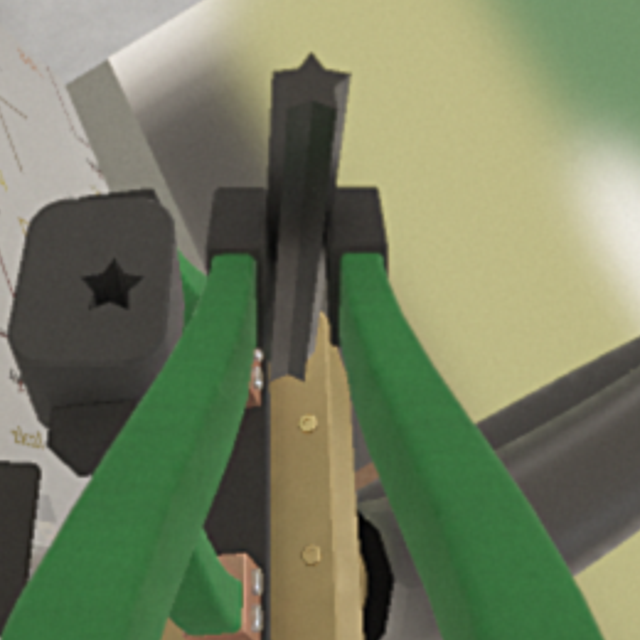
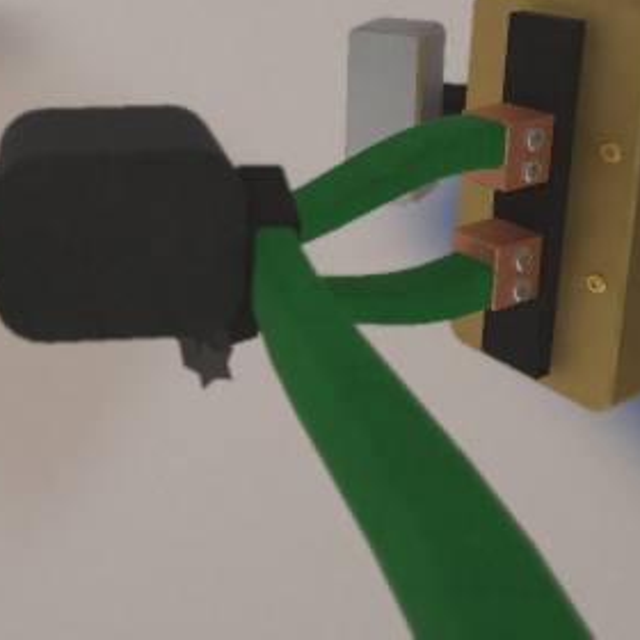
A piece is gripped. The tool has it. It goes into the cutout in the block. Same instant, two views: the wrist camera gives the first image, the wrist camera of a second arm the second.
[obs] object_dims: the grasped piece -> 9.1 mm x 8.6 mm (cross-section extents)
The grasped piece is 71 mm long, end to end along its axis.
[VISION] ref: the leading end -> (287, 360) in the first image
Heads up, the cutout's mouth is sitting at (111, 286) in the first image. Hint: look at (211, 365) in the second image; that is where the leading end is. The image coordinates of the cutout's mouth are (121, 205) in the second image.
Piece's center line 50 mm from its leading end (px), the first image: (302, 186)
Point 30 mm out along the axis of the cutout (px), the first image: (89, 182)
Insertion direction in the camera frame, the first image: [-0.03, 0.66, 0.75]
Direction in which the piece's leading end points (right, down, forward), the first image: [-0.06, 0.63, 0.77]
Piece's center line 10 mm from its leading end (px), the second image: (204, 340)
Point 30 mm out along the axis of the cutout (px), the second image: (109, 154)
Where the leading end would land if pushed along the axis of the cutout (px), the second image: (213, 372)
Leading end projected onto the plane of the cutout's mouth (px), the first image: (287, 366)
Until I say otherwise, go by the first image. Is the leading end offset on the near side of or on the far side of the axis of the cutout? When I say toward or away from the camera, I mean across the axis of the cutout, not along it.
Near side
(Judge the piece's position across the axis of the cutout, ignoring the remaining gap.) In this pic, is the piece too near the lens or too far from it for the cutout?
Too near
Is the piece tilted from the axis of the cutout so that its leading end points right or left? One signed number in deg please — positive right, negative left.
-1
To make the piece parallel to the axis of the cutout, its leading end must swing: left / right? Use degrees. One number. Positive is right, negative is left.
1
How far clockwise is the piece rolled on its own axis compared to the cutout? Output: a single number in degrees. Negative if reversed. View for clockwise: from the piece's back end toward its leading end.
0
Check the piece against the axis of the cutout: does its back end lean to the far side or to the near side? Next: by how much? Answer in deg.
Near side, 2°
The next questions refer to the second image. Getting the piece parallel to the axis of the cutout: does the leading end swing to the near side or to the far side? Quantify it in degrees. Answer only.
Far side, 2°
